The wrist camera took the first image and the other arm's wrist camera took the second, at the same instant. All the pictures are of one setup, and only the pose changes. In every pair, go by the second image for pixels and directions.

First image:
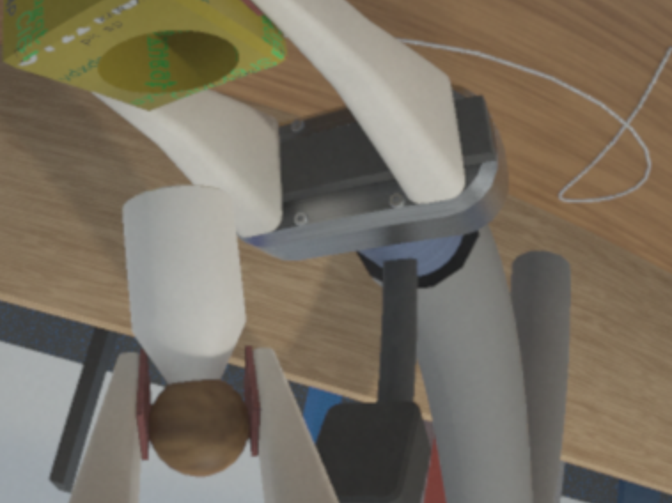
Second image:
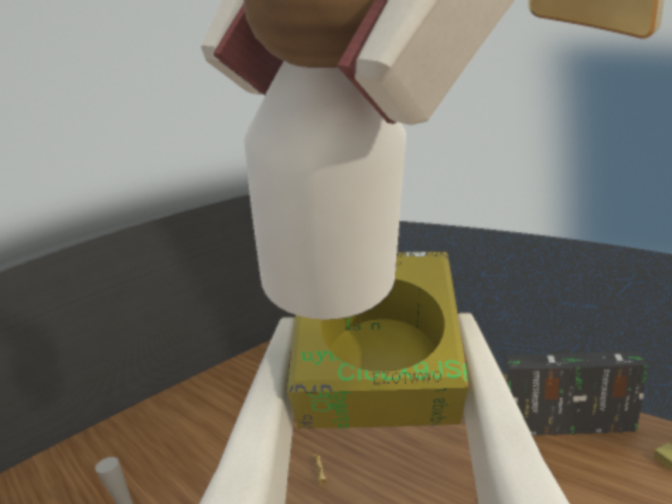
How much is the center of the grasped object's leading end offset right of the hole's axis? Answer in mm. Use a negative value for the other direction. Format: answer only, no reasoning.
-11
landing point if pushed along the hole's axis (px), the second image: [338, 363]
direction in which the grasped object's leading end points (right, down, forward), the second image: [-0.07, 0.68, 0.73]

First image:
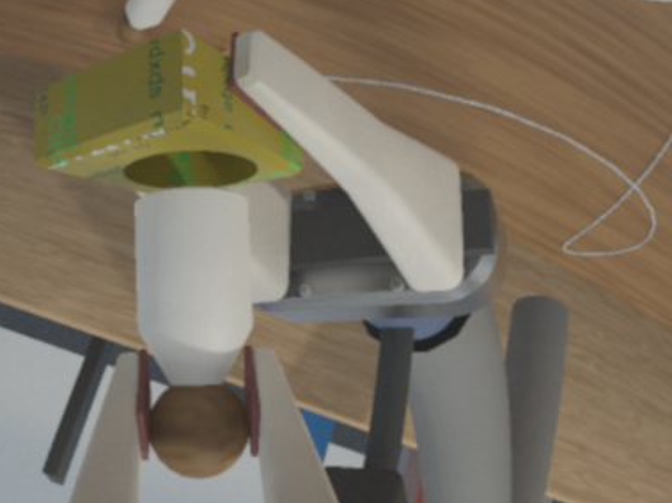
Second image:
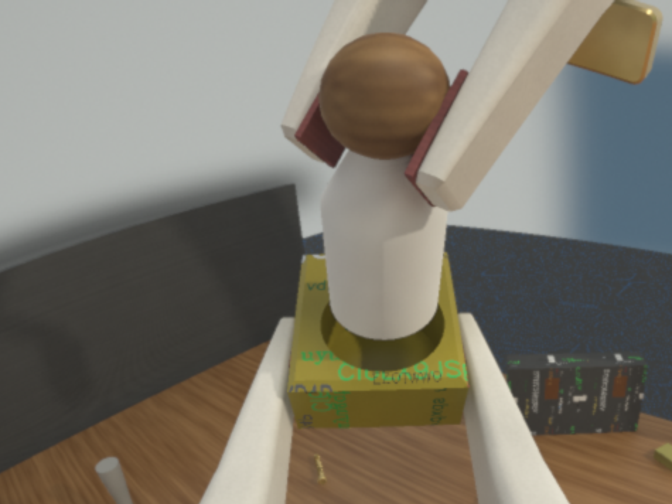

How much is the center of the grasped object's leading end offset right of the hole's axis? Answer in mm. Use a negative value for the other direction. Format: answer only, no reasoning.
0
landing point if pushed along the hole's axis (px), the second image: [383, 319]
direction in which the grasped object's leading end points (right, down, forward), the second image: [-0.02, 0.63, 0.78]

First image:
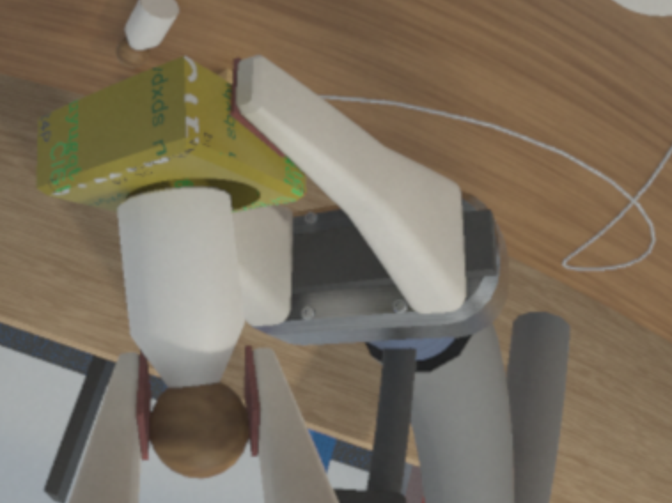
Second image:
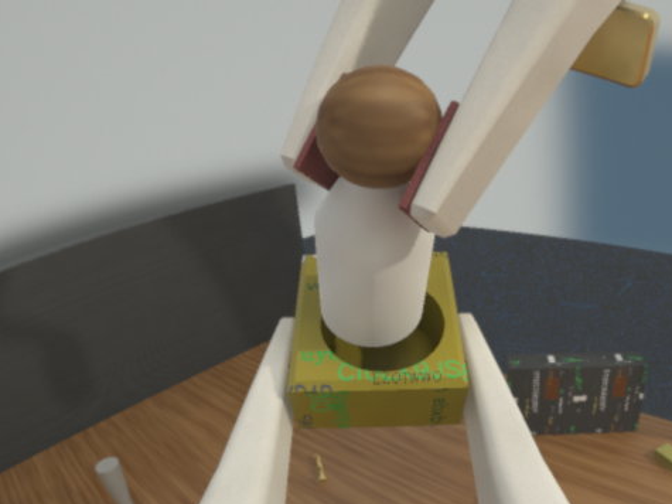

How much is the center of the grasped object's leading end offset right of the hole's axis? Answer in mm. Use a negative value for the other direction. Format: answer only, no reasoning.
-3
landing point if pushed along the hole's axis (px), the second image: [371, 309]
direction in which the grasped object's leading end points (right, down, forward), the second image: [-0.06, 0.57, 0.82]

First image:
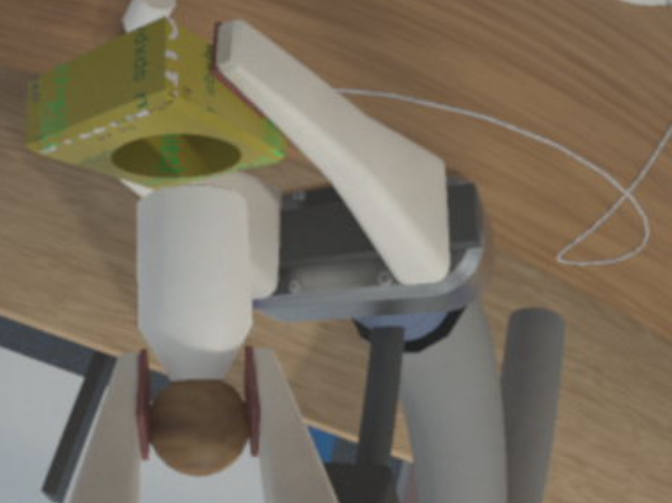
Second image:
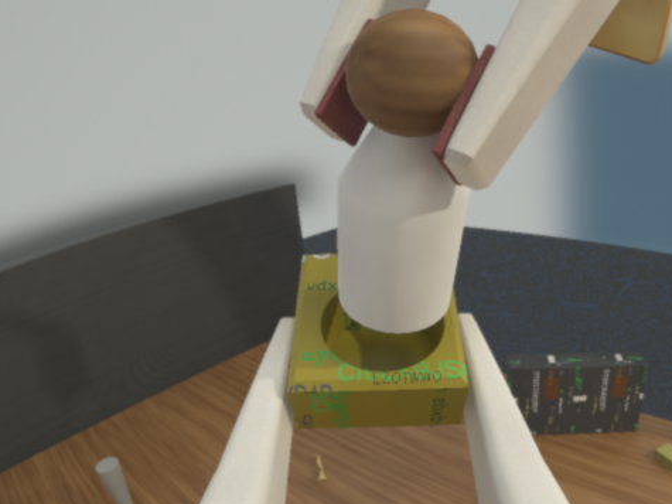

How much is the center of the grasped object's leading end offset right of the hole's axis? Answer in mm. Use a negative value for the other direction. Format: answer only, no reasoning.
3
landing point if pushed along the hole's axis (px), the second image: [393, 327]
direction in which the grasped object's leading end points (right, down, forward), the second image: [-0.06, 0.67, 0.74]

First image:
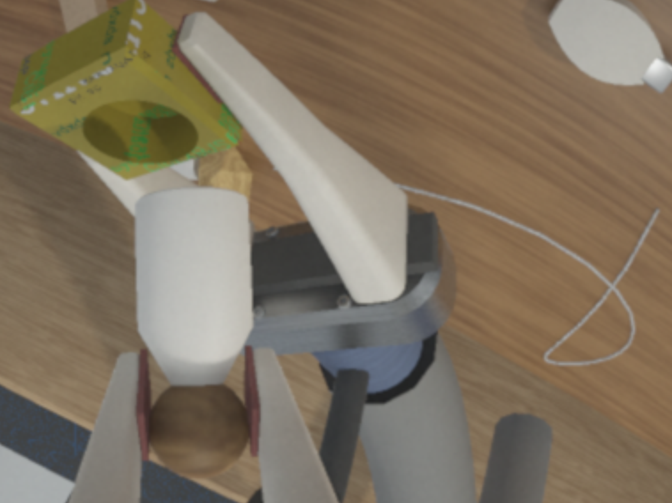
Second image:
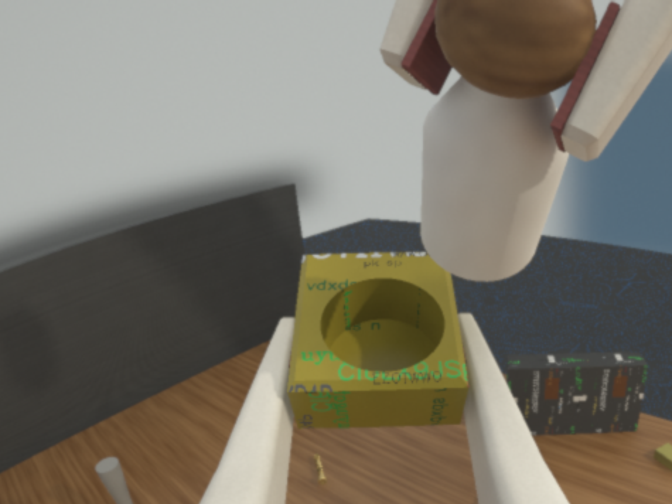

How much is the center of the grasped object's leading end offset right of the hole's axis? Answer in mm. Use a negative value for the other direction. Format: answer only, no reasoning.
20
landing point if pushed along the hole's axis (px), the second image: [465, 314]
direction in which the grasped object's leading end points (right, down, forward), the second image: [0.02, 0.41, 0.91]

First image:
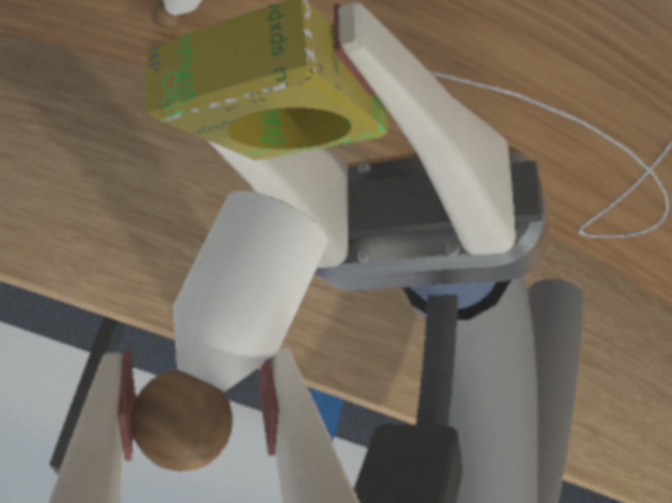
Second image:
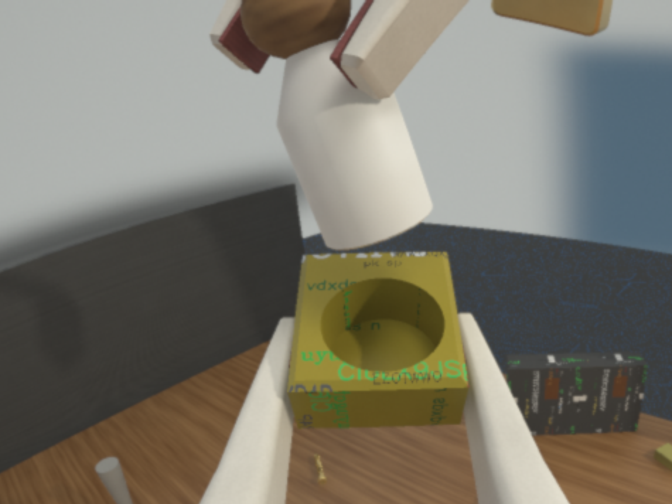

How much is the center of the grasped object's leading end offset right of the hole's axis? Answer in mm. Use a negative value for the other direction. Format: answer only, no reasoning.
-1
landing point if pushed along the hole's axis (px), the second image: [379, 299]
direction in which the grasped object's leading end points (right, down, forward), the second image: [0.32, 0.81, 0.49]
